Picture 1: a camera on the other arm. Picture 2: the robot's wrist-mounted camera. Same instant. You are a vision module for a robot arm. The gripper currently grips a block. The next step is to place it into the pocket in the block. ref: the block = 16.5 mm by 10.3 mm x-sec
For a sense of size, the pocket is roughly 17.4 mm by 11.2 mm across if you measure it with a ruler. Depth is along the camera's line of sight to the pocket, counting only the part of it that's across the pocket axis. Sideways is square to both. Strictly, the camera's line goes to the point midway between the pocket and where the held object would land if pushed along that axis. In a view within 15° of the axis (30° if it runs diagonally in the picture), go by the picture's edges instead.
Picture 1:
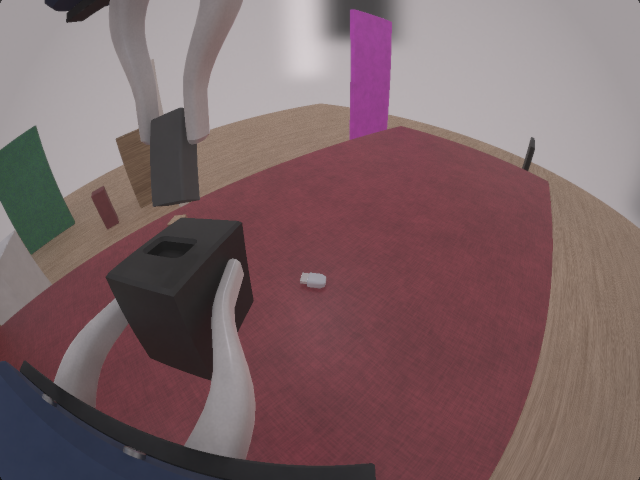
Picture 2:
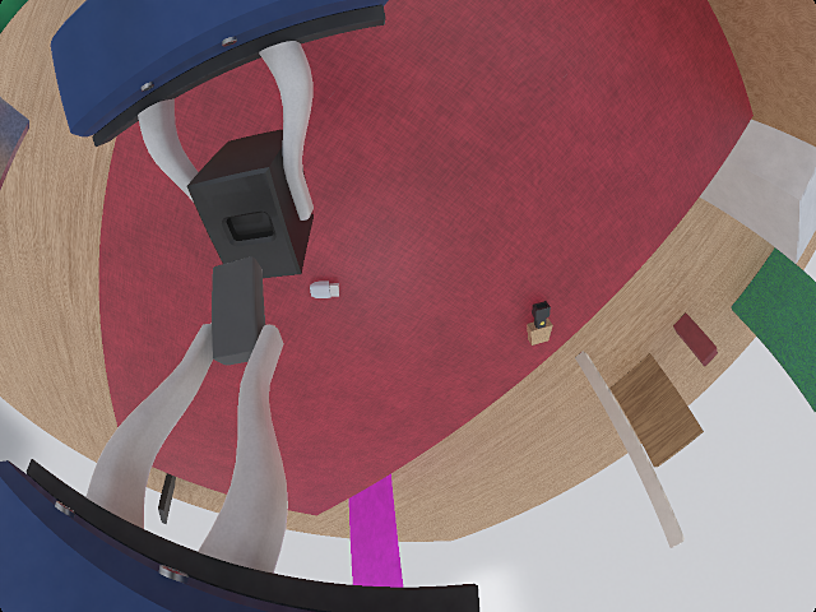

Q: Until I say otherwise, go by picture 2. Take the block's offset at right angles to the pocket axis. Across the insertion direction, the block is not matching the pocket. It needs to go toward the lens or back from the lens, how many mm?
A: Toward the lens, 6.4 mm.
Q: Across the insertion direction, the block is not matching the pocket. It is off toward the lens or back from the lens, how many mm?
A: Back from the lens, 6.4 mm.
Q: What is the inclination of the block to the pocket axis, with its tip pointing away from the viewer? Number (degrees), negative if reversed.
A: -9
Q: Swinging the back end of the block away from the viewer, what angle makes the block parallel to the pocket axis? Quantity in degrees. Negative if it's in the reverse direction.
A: -9
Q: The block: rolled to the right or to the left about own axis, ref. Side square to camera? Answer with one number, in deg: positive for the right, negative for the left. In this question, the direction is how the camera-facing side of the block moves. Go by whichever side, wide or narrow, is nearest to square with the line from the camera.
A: -24
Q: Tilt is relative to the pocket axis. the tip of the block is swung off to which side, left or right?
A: left
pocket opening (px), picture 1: (169, 246)
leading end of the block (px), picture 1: (175, 203)
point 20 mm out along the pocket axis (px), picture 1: (157, 193)
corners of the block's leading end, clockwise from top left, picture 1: (151, 207), (183, 200), (201, 199), (169, 205)
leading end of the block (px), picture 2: (237, 268)
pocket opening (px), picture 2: (248, 229)
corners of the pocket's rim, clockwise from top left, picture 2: (223, 221), (265, 213), (273, 238), (233, 244)
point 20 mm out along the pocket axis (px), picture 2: (233, 266)
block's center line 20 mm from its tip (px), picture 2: (238, 320)
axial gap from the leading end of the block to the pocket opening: 14.2 mm
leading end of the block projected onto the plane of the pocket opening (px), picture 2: (247, 243)
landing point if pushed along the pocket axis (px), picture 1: (183, 238)
